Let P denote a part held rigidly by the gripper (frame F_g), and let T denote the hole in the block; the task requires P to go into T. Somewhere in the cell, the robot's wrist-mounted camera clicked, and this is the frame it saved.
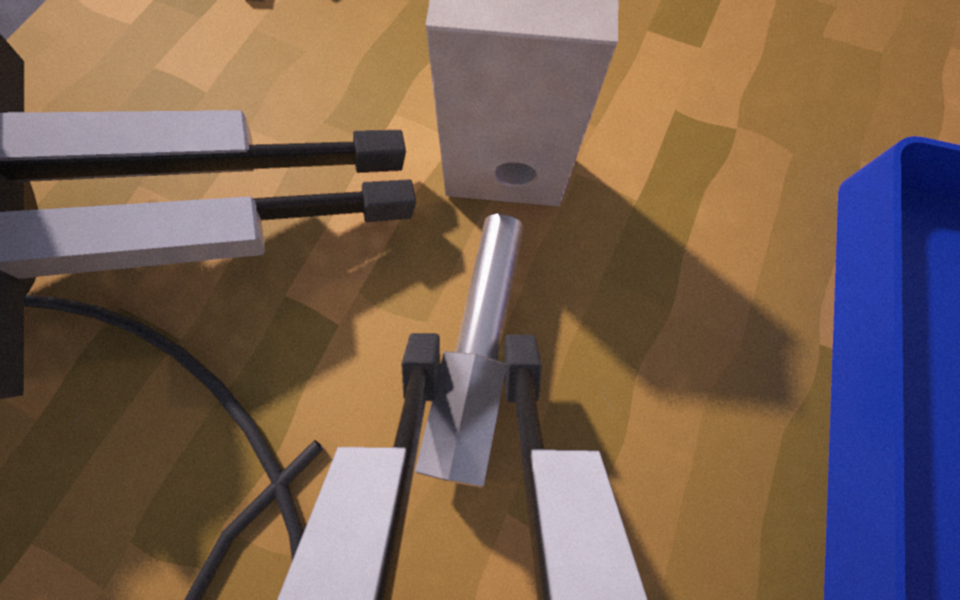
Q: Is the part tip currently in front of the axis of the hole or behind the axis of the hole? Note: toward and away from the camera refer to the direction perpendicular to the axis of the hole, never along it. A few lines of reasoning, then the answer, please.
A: Tip at (504,224), hole at (515,175)
Gap along the axis ≈ 16.9 mm
Pushed straight in, it lands at (507,183)
Its miss has a component of 8.3 px away from the viewer
Scale that way ≈ 1.53 px/mm
Offset = 8.3 / 1.53 = 5.4 mm
Final answer: Behind
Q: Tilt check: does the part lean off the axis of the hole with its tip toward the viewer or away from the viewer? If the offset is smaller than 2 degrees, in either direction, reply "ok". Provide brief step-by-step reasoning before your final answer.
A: If it were straight, the part would be seen about 63° from end-on
It's seen about 62° from end-on
Its rear end leans 63 - 62 = 1° toward the viewer, so its tip points away from the viewer
Final answer: ok
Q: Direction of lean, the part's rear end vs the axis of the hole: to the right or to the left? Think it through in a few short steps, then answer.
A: Tip at (504,224)
50 mm back along its center line: (474,362)
If it were straight, that would be at (491,365)
The difference has a component of 17.0 px to the left
At about 3.11 px/mm, that's 17.0 / 3.11 = 5.5 mm
Its rear end leans asin(5.5 / 50) = 6° that way, so its tip points to the right
Final answer: Left
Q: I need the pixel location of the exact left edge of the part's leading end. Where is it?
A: (484,221)
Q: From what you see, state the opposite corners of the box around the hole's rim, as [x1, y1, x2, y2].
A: [494, 163, 535, 186]
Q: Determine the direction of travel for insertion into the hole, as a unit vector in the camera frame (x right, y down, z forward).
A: [0.10, -0.95, 0.30]
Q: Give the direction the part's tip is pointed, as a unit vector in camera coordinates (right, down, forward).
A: [0.20, -0.93, 0.31]
